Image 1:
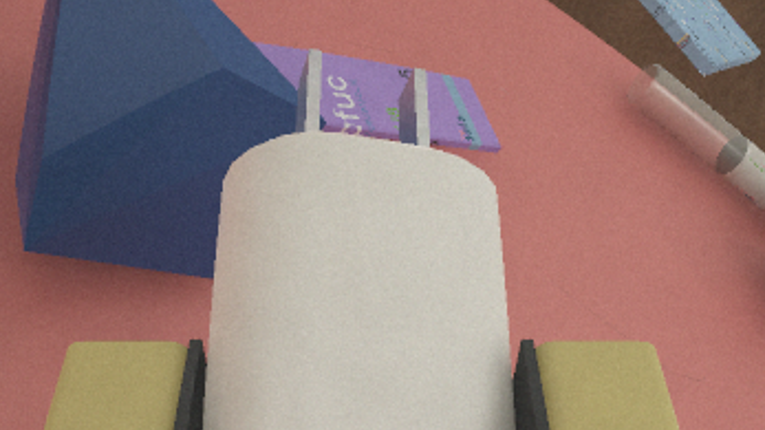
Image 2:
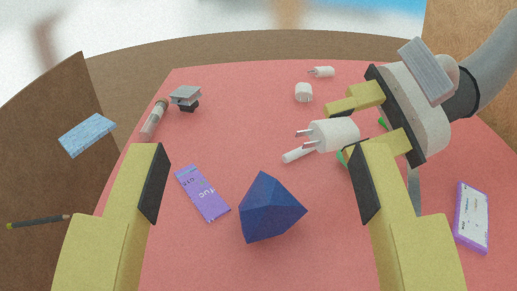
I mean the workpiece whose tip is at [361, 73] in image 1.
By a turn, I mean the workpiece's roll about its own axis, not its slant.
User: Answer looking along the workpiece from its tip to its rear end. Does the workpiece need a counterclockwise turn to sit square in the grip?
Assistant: no
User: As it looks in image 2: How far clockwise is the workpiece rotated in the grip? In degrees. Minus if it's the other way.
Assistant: -15
